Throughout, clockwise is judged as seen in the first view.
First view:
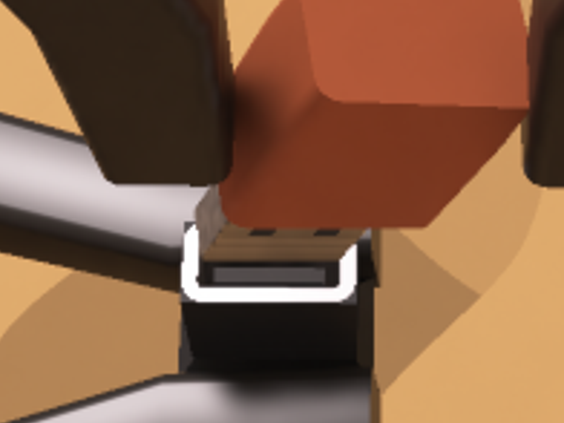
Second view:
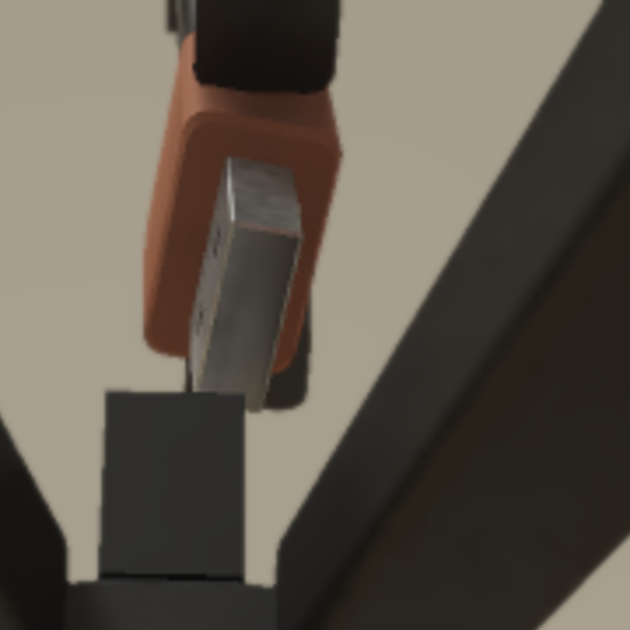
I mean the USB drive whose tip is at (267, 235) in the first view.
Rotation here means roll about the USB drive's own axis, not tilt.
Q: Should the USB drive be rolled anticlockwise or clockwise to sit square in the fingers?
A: Clockwise
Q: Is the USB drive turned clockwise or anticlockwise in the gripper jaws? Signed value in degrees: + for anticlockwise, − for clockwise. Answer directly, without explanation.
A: 10
